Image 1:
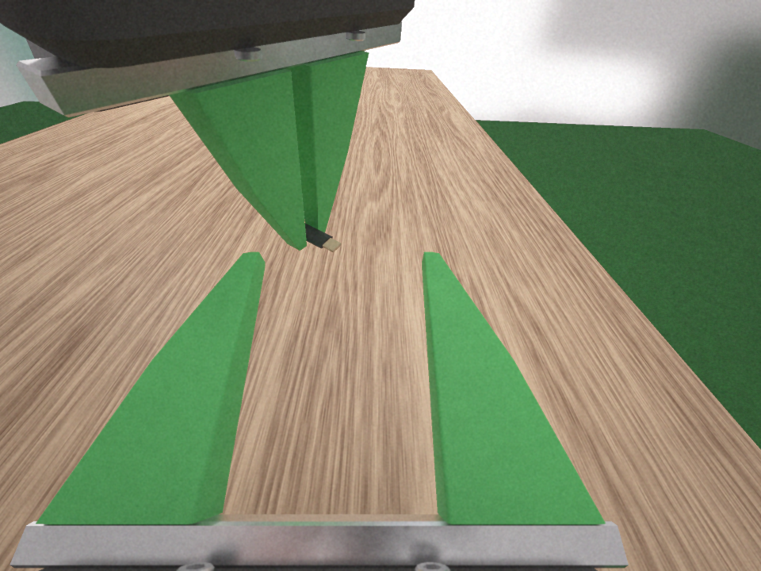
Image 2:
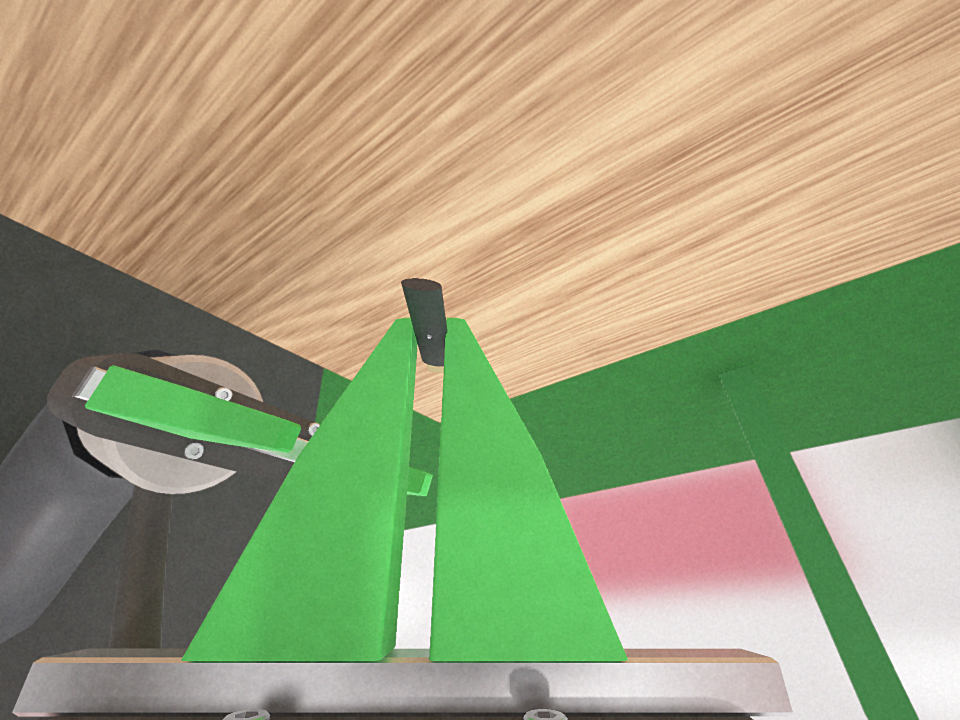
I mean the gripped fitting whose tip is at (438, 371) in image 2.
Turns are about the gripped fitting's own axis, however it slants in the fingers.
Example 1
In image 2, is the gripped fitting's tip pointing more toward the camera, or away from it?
Away

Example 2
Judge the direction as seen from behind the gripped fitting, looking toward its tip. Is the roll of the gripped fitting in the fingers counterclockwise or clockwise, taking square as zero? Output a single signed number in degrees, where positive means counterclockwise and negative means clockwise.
-8

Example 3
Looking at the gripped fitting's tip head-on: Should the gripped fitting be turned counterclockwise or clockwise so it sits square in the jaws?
Clockwise
